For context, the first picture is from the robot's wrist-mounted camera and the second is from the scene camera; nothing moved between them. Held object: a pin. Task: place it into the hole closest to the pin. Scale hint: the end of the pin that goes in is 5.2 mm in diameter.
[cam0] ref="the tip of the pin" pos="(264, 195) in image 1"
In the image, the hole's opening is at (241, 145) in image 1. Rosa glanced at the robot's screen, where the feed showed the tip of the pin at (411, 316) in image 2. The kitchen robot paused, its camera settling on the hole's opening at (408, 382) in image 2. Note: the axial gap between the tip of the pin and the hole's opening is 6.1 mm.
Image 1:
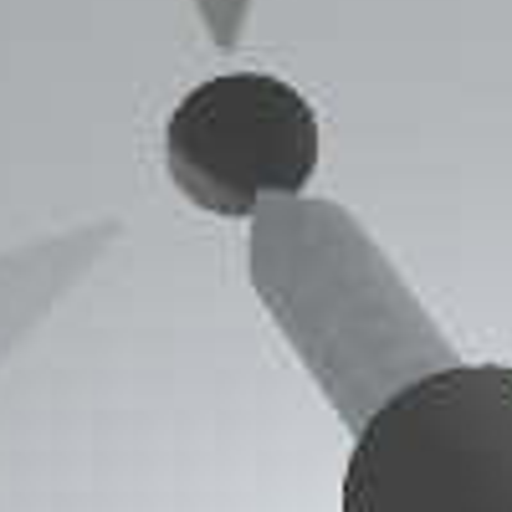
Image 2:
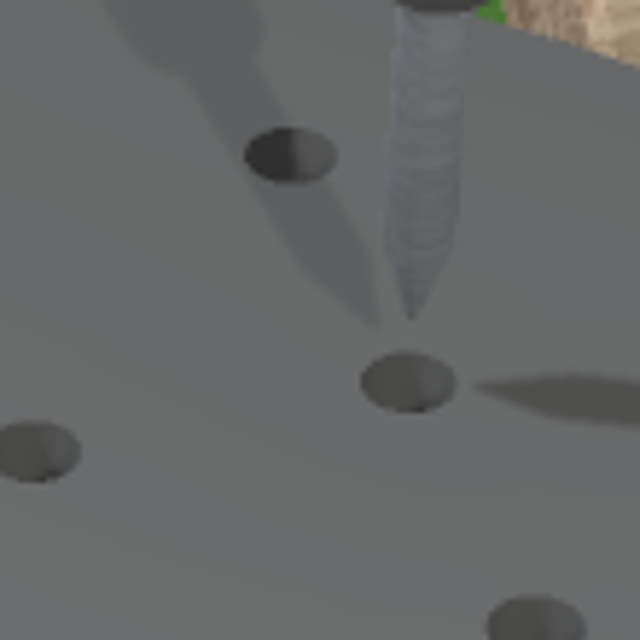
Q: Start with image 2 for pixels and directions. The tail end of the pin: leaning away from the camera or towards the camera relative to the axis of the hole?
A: towards
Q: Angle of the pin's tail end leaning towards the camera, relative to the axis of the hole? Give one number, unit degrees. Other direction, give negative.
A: 9
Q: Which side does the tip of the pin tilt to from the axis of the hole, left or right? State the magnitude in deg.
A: 0°
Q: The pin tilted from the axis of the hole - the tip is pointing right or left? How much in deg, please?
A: 0°
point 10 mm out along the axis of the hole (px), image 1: (258, 229)
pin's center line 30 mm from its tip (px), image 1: (447, 455)
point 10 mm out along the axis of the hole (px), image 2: (416, 266)
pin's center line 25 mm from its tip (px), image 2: (433, 51)
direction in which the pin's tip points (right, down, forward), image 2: [0.03, 0.50, 0.86]
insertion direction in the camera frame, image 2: [0.02, 0.63, 0.77]
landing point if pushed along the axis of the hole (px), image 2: (407, 387)
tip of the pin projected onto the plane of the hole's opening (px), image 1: (253, 145)
